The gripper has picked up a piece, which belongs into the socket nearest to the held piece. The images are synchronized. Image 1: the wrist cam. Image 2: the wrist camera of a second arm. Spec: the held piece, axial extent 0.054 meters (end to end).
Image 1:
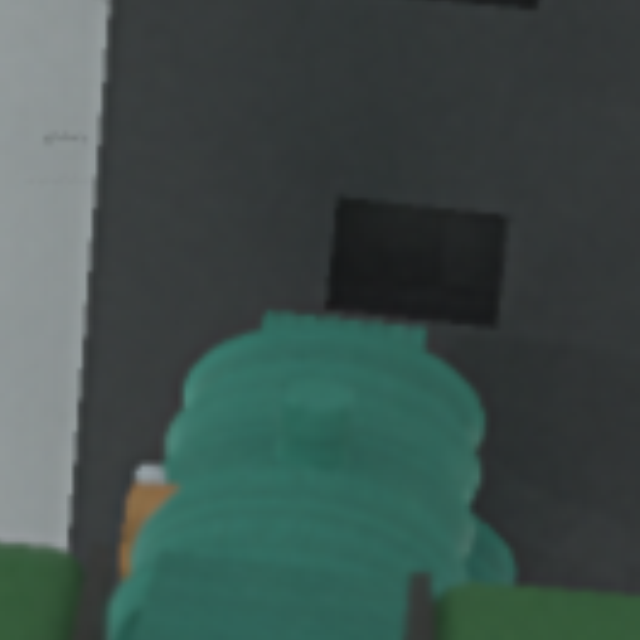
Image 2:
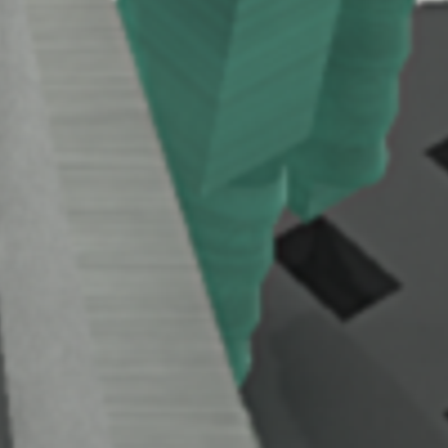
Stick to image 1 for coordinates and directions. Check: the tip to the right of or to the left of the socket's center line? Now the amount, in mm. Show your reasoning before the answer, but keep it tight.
Tip at (342, 365), socket at (417, 263)
Gap along the axis ≈ 9.2 mm
Pushed straight in, it lands at (349, 302)
Its miss has a component of 64.2 px to the left
Scale that way ≈ 17.45 px/mm
Offset = 64.2 / 17.45 = 3.7 mm
=> 3.7 mm left
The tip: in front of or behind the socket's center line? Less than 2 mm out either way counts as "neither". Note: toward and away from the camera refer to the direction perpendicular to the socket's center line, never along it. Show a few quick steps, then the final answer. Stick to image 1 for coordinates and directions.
Image 1: tip at (342, 365), socket at (417, 263)
Image 2: tip at (292, 177), socket at (331, 266)
Let g be the gap along the axis, d the offset away from image 1's camera, and s the offset to the right in image 1
s ≈ -3.7 mm
In image 1 it looks 5.8 mm out along the axis: 0.36 g + 0.93 d + 0.03 s = 5.8
In image 2 it looks 6.0 mm out along the axis: 0.68 g - 0.61 d - 0.41 s = 6.0
Solving: g = 9.1 mm, d = 2.8 mm
=> behind
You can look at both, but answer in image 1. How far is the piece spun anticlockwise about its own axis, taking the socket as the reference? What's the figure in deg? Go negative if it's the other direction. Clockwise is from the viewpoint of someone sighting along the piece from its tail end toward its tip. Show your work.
Across its tip, its midline runs from (267, 357) to (418, 374)
Matched to the socket, that would run from (267, 356) to (417, 375)
So it's rolled about 1° anticlockwise
=> 1
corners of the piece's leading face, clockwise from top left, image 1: (271, 311), (422, 328), (413, 420), (264, 402)
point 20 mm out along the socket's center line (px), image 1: (409, 406)
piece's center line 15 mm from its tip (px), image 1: (317, 484)
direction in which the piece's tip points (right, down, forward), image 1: [0.14, -0.33, 0.93]
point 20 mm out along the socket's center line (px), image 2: (372, 95)
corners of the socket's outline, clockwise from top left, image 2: (258, 246), (319, 211), (404, 286), (343, 324)
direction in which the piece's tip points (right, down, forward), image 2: [-0.01, 0.78, 0.62]
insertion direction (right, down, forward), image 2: [-0.03, 0.76, 0.65]
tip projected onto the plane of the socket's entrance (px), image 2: (275, 253)
